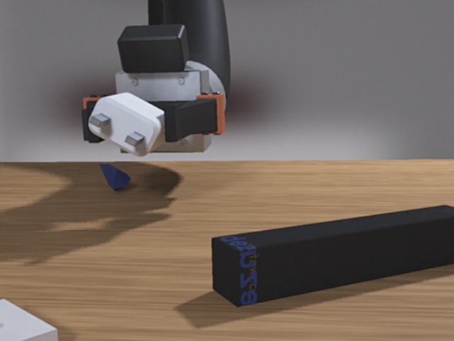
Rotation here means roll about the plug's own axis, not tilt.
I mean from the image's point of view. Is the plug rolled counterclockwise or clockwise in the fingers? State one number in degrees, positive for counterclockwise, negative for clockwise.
-29
